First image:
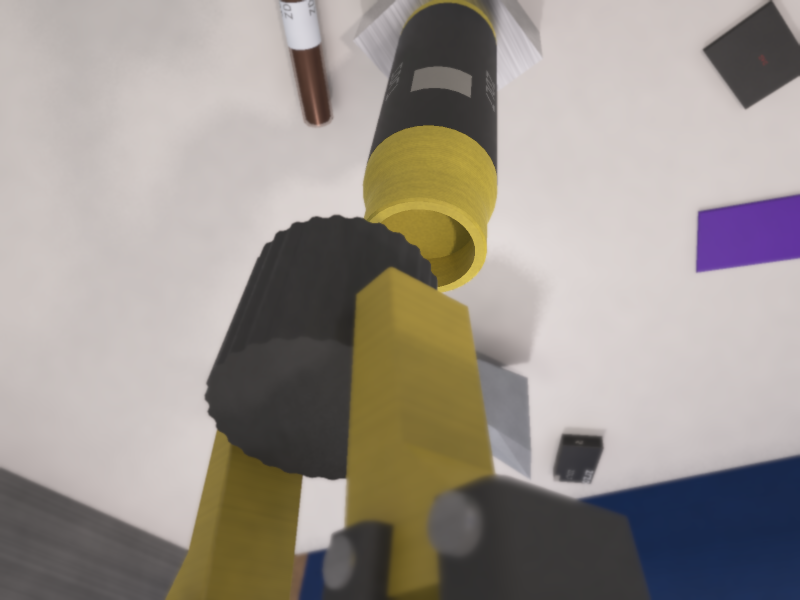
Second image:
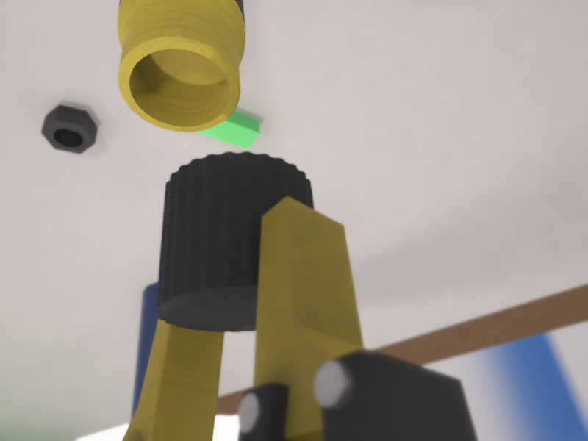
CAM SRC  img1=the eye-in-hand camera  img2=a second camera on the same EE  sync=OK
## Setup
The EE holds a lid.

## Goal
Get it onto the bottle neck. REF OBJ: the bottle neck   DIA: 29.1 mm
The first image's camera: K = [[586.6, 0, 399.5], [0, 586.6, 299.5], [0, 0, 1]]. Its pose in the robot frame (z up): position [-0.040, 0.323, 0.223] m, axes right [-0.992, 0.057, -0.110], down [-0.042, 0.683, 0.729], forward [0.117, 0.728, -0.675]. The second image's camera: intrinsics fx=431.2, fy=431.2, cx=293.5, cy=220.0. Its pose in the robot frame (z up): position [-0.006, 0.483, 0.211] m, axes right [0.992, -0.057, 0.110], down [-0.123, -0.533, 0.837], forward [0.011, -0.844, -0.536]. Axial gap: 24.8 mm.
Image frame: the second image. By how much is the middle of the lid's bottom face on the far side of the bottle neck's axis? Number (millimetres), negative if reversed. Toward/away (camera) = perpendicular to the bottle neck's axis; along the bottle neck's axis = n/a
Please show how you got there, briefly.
The second image: leading end at (240, 194), bottle neck at (181, 91)
The first image: leading end at (346, 292), bottle neck at (422, 251)
Let g be the gap along the axis, d the offset away from the second image's camera, and s the offset to the right in the second image
s ≈ 13.8 mm
In the second image it looks 21.9 mm out along the axis: 0.65 g + 0.75 d - 0.07 s = 21.9
In the first image it looks 9.3 mm out along the axis: 0.68 g - 0.73 d - 0.07 s = 9.3
Solving: g = 24.8 mm, d = 9.0 mm
=> 9.0
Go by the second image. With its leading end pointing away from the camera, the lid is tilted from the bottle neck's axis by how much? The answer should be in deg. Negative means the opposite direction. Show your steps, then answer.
Leading end at (240, 194)
20 mm back along its center line: (241, 274)
If it were straight, that would be at (244, 270)
The difference has a component of 4.2 px further from the camera
At about 2.11 px/mm, that's 4.2 / 2.11 = 2.0 mm
Its rear end leans asin(2.0 / 20) = 6° that way, so its leading end points nearer to the camera
=> -6
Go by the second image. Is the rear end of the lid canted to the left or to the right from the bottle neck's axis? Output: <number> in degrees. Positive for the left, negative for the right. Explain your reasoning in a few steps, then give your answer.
Leading end at (240, 194)
20 mm back along its center line: (241, 274)
If it were straight, that would be at (244, 270)
The difference has a component of 2.3 px to the left
At about 4.69 px/mm, that's 2.3 / 4.69 = 0.5 mm
Its rear end leans asin(0.5 / 20) = 1° that way, so its leading end points to the right
=> 1
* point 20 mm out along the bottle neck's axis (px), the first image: (413, 317)
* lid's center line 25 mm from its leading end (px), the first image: (323, 399)
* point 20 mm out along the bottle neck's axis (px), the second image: (178, 152)
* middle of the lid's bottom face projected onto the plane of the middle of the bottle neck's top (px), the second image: (236, 120)
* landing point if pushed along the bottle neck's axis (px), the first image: (366, 208)
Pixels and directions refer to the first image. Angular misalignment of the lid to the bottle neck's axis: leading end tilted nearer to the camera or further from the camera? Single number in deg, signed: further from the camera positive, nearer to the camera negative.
6
